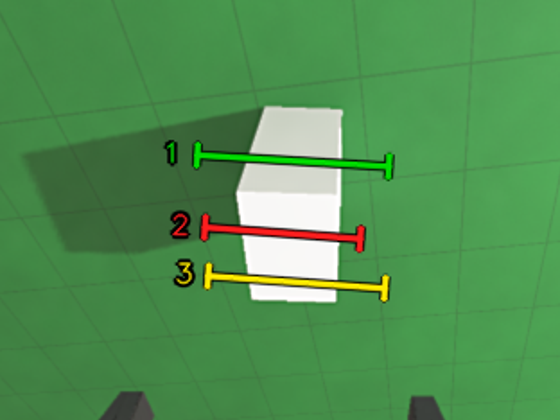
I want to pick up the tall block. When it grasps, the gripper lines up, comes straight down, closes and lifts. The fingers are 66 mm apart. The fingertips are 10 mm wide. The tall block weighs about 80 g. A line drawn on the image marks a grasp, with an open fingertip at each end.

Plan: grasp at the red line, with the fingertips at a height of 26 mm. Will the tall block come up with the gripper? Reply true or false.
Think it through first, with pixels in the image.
Open fingertips: [204, 227] and [360, 238]
Way in: clear.
The fingers overlap it by 43 mm from their tips.
Width at the pads: 30 mm
Once gripped, the pads press on it head-on.
Weight: about 80 g
Center of mass: [298, 200], 20 mm horizontally from the middle of where it's gripped
The pads can hold that.
Answer: true
